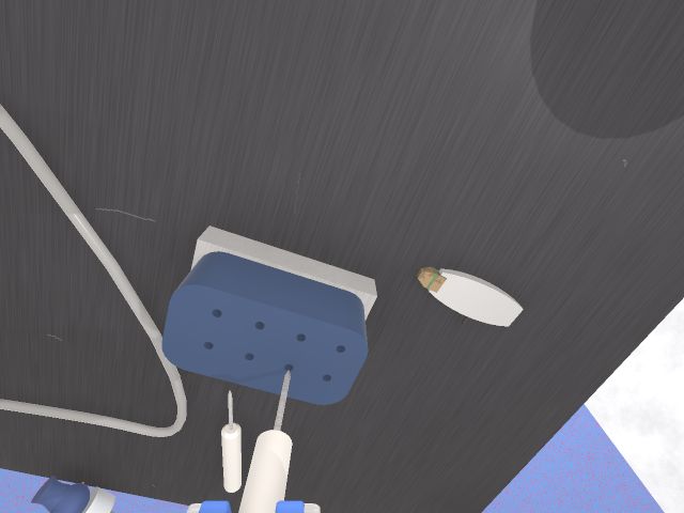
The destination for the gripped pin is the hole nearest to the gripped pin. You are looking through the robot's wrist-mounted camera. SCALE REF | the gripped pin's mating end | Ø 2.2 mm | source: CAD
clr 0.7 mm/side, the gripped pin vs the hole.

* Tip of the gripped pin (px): (288, 370)
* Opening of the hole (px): (288, 367)
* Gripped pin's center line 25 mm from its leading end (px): (278, 421)
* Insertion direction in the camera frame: [0.00, -0.45, 0.89]
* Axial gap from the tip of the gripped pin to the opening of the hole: 0.5 mm
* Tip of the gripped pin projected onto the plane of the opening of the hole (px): (288, 369)
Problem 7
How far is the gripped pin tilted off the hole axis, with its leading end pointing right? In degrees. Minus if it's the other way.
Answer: 1
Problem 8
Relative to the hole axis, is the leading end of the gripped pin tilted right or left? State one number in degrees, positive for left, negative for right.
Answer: -1
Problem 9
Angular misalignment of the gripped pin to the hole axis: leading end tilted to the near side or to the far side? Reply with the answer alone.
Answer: Far side
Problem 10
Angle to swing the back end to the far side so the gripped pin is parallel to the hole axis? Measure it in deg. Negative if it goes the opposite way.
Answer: 3
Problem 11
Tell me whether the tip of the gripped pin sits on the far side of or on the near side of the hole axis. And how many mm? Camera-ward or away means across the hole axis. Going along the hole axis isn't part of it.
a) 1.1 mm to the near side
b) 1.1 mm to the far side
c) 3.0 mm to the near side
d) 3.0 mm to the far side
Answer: b
